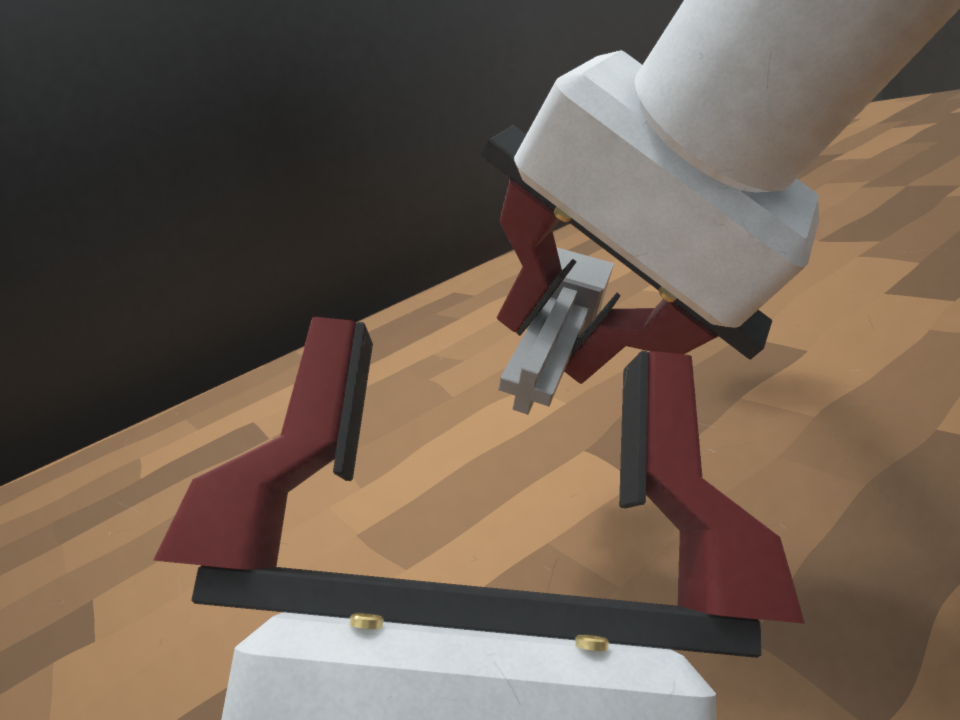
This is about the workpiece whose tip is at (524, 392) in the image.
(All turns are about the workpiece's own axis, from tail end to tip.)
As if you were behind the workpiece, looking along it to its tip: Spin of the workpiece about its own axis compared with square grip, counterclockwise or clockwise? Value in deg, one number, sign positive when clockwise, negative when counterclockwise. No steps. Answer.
21
